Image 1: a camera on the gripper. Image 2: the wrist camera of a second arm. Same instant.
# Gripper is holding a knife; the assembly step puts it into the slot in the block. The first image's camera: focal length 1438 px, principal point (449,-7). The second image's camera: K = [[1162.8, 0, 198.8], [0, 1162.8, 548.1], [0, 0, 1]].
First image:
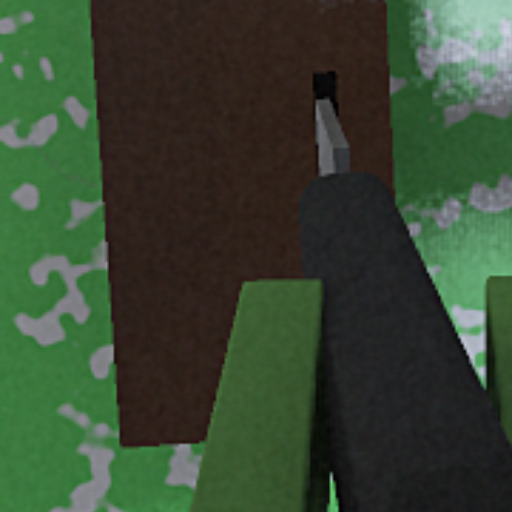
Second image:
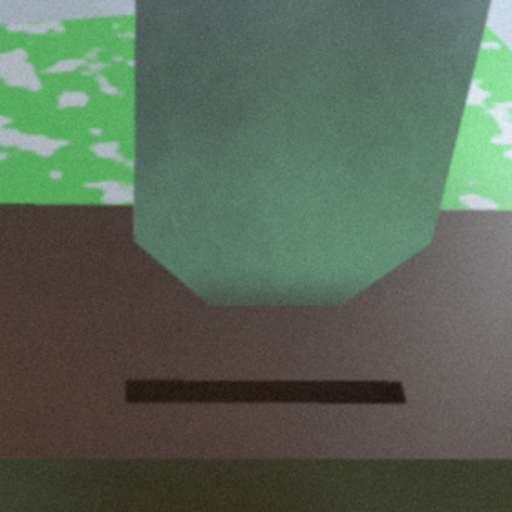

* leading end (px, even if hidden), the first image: (323,178)
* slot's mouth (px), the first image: (329,162)
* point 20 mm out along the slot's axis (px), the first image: (328,193)
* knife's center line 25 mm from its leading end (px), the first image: (336,221)
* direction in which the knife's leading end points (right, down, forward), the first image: [-0.16, -0.11, 0.98]
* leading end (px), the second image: (274,301)
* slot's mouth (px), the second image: (265,391)
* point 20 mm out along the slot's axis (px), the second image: (284,224)
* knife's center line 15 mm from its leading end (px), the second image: (291,169)
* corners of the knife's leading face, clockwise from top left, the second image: (208,298), (339,298), (340,305), (209,304)
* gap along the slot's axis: 11 mm
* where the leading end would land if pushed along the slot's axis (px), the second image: (265,387)
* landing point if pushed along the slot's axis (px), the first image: (324,162)
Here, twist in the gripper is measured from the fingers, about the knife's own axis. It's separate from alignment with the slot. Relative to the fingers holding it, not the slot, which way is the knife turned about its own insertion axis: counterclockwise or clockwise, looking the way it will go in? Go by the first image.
Counterclockwise
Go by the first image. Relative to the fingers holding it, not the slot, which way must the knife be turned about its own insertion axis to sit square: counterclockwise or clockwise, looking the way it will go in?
Clockwise
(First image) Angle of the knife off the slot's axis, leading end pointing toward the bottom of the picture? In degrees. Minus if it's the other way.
0
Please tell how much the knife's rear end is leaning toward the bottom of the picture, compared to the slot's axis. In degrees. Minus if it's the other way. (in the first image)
0
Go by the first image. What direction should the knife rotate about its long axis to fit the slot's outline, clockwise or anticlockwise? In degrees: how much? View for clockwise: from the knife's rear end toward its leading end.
1° clockwise
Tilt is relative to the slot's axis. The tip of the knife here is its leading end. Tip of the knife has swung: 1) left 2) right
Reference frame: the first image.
1
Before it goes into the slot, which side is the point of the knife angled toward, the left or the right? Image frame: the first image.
It's angled toward the left.
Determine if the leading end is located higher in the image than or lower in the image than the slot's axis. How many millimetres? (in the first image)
0 mm
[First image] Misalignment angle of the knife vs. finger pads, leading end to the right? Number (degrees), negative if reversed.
-7
